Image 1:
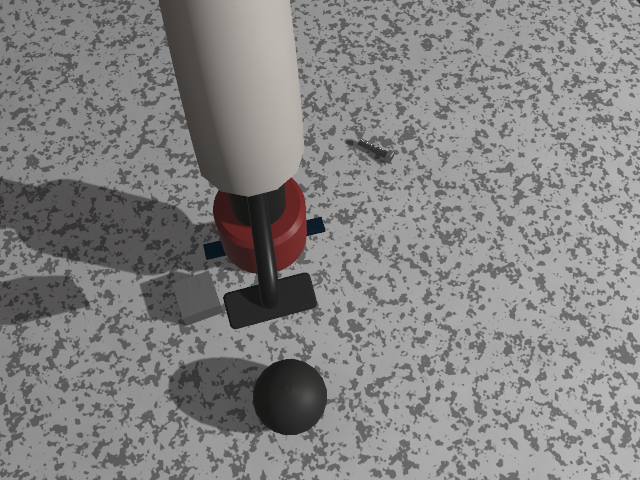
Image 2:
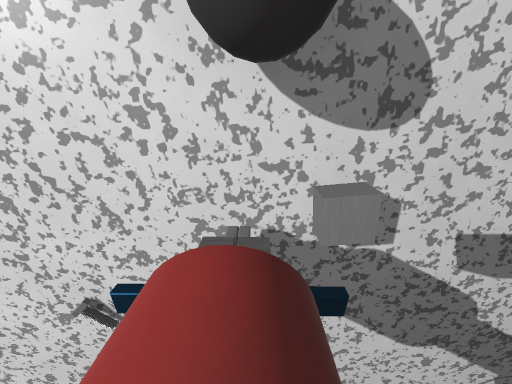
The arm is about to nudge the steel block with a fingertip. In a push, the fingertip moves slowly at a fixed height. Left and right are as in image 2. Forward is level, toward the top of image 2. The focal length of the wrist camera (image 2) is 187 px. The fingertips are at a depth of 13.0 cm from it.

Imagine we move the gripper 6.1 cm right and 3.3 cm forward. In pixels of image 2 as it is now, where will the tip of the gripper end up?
(334, 197)

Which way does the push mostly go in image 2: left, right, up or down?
right

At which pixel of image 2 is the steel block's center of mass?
(343, 213)

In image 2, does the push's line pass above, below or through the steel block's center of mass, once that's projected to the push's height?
Above it

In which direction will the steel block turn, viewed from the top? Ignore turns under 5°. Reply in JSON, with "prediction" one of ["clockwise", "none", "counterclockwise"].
{"prediction": "clockwise"}

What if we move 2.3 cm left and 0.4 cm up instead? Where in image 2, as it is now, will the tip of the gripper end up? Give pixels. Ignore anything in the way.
(205, 243)

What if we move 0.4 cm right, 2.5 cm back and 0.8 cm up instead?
(245, 276)

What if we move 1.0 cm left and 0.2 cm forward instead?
(225, 237)
